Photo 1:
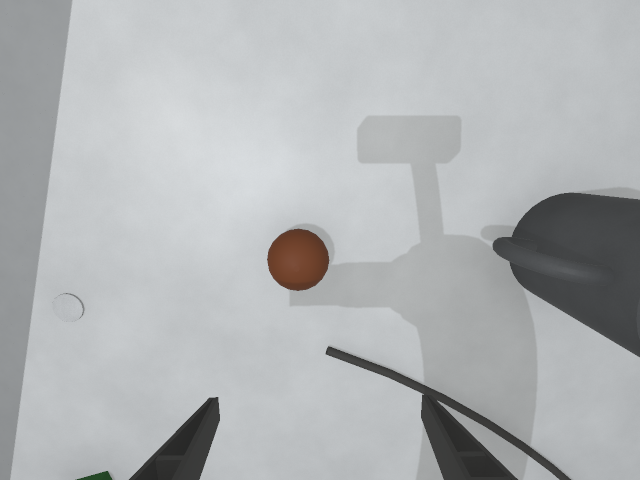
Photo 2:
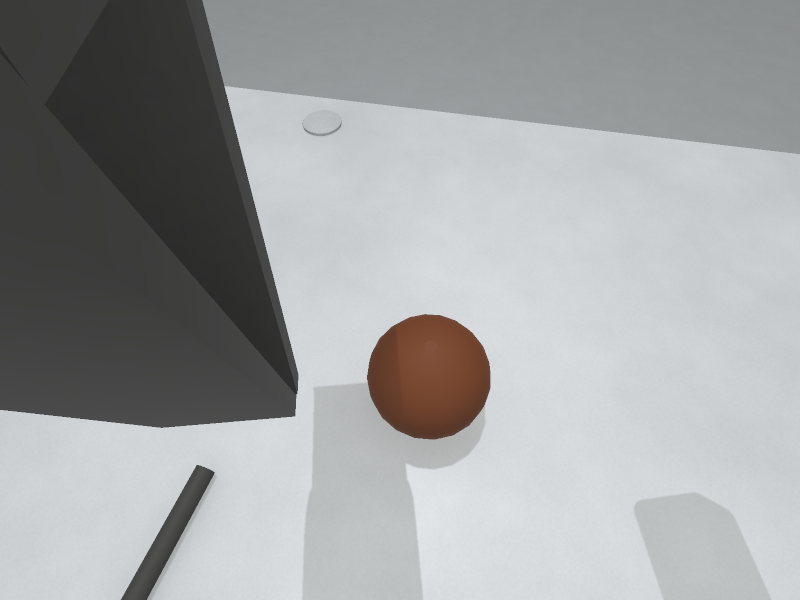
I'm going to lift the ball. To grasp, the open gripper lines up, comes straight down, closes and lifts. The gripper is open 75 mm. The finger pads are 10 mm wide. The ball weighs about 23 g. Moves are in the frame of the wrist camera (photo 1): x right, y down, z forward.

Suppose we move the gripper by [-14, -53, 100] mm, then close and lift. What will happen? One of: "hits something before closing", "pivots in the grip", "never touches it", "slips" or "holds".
holds

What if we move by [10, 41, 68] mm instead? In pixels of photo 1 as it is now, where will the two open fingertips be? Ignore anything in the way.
[271, 420] and [402, 418]

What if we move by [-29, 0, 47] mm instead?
[189, 362] and [336, 360]

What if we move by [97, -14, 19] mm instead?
[461, 352] and [636, 350]

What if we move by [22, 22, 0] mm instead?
[278, 467] and [480, 465]

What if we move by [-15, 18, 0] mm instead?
[178, 456] and [380, 454]

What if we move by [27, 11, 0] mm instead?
[291, 439] and [493, 436]
